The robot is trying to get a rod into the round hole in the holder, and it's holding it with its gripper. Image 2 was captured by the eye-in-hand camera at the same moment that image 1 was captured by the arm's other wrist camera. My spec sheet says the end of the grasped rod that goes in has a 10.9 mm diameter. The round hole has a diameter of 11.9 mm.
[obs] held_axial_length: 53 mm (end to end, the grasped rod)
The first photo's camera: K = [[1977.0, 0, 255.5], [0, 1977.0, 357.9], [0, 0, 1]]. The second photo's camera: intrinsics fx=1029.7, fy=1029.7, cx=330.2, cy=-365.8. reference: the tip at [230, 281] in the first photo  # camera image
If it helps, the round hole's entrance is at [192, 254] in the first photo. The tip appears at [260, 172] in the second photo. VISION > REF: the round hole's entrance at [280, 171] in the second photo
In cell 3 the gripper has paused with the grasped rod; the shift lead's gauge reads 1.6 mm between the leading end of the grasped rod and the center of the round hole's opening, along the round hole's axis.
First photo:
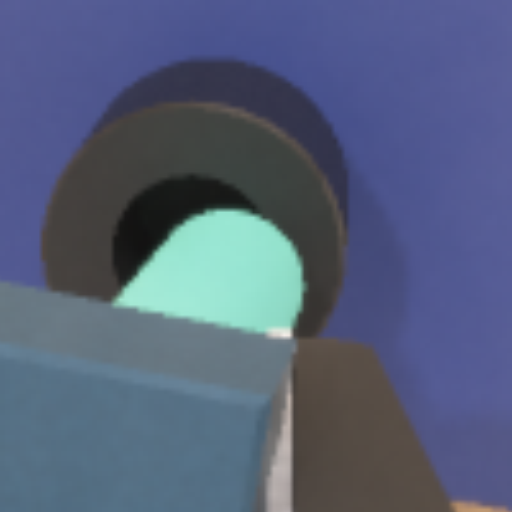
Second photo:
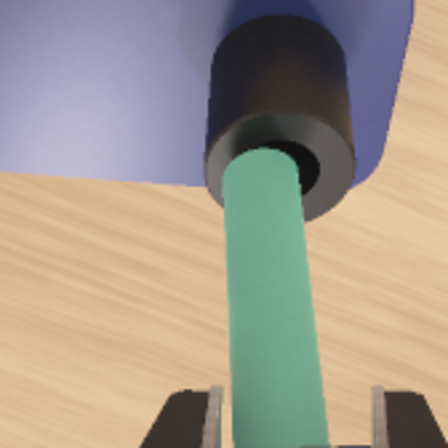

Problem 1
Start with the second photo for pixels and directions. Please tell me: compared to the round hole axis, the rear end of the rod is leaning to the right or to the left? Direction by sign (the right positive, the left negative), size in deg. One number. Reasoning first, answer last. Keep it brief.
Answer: Tip at [260, 172]
30 mm back along its center line: [276, 386]
If it were straight, that would be at [257, 381]
The difference has a component of 19.1 px to the right
At about 8.51 px/mm, that's 19.1 / 8.51 = 2.2 mm
Its rear end leans asin(2.2 / 30) = 4° that way, so its tip points to the left
=> 4
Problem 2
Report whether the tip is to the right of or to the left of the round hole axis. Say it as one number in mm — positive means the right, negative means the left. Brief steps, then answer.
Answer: Tip at [260, 172], round hole at [280, 171]
Gap along the axis ≈ 1.6 mm
Pushed straight in, it lands at [260, 164]
Its miss has a component of 19.8 px to the left
Scale that way ≈ 6.83 px/mm
Offset = 19.8 / 6.83 = 2.9 mm
=> -2.9
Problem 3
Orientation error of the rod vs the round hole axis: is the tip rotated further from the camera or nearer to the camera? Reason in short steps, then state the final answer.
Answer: If it were straight, the rod would be seen about 46° from end-on
It's seen about 49° from end-on
Its rear end leans 49 - 46 = 3° further from the camera, so its tip points nearer to the camera
=> nearer
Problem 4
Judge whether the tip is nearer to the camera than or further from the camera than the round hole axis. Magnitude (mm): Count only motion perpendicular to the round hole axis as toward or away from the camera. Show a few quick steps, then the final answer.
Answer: The second photo: tip at [260, 172], round hole at [280, 171]
The first photo: tip at [230, 281], round hole at [192, 254]
Let g be the gap along the axis, d the offset away from the second photo's camera, and s the offset to the right in the second photo
s ≈ -2.9 mm
In the second photo it looks 0.1 mm out along the axis: 0.72 g + 0.69 d + 0.01 s = 0.1
In the first photo it looks 1.0 mm out along the axis: 0.26 g - 0.92 d + 0.29 s = 1.0
Solving: g = 1.6 mm, d = -1.5 mm
=> nearer, 1.5 mm
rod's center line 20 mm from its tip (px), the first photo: [185, 352]
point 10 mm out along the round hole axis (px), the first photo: [180, 290]
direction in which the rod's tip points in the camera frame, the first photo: [0.13, -0.26, 0.96]
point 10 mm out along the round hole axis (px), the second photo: [280, 230]
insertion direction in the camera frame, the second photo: [-0.06, -0.32, 0.94]
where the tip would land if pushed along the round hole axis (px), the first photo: [231, 276]
